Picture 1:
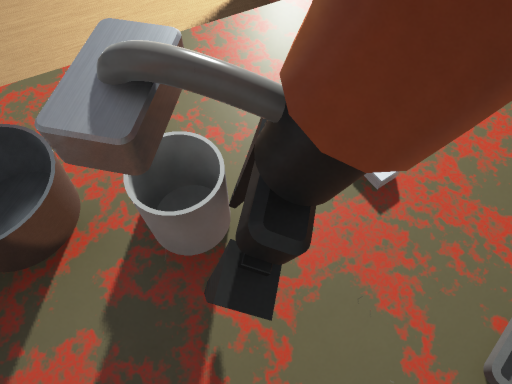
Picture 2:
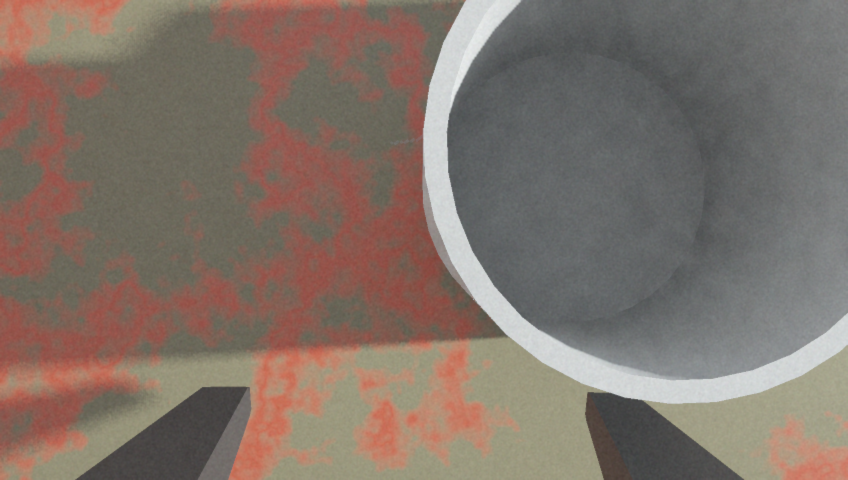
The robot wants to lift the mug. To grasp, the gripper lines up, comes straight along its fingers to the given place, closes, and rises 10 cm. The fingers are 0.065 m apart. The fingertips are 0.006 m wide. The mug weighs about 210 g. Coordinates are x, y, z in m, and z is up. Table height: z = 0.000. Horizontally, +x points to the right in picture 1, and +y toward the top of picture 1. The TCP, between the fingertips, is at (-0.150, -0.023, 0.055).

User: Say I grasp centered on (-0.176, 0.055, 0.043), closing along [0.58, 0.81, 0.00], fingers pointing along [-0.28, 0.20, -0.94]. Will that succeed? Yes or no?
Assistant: Yes
